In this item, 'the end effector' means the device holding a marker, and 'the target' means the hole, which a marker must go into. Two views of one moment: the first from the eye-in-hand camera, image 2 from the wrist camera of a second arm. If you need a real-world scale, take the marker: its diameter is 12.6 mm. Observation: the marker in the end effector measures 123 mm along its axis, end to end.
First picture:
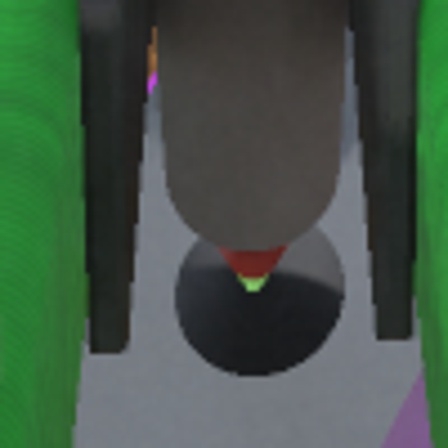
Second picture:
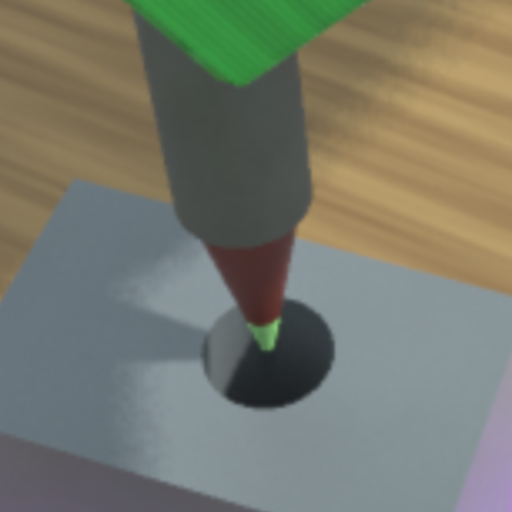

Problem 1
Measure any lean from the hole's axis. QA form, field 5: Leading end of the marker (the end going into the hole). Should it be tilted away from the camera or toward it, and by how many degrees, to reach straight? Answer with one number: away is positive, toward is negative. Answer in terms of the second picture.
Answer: 5°
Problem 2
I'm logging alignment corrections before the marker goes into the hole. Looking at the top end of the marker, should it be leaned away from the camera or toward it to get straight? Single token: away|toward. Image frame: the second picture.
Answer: toward
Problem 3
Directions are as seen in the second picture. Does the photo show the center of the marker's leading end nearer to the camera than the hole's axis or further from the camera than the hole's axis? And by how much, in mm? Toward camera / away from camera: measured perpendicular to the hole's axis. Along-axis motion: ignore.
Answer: 0 mm
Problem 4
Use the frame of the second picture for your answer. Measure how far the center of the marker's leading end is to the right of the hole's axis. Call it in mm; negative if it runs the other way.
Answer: 0
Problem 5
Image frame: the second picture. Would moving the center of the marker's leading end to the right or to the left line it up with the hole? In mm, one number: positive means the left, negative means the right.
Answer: 0
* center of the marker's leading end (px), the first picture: (253, 283)
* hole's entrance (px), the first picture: (259, 290)
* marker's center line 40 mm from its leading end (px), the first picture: (251, 52)
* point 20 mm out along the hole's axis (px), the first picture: (237, 187)
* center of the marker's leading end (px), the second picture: (267, 345)
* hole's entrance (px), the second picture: (268, 351)
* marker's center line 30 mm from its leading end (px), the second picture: (233, 132)
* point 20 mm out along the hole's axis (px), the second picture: (249, 232)
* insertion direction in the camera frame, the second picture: [-0.01, 0.58, 0.81]
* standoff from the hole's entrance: 2 mm
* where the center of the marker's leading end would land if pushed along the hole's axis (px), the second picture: (268, 354)
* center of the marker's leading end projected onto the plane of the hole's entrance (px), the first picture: (255, 290)
